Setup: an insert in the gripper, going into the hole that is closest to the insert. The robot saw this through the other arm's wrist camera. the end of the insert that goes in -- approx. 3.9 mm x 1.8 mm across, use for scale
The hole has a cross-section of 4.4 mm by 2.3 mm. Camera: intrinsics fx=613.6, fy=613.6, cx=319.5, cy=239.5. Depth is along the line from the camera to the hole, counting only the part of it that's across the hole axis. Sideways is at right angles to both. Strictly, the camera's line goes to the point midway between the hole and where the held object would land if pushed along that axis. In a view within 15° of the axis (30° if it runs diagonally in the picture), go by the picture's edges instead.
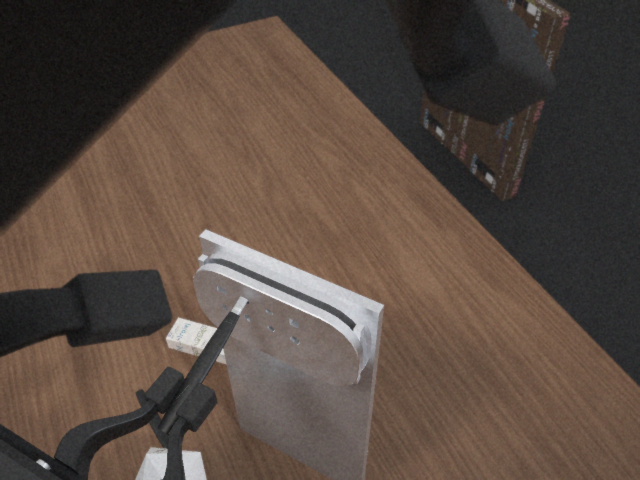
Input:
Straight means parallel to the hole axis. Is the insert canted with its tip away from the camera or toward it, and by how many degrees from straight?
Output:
Tip toward the camera, 15°

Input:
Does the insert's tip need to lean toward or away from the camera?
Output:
It needs to lean away from the camera.

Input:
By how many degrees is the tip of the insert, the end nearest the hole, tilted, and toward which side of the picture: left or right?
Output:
7° to the left

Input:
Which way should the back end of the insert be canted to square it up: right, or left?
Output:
It should be canted left.

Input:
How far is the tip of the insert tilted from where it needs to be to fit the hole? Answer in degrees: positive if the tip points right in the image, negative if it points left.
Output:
-7°

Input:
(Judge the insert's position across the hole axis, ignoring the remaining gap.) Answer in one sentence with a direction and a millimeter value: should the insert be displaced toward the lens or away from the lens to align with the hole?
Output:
It should be displaced 2.4 mm away from the lens.

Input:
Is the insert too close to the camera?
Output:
Yes.

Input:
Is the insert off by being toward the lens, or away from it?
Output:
Toward the lens, 2.4 mm.
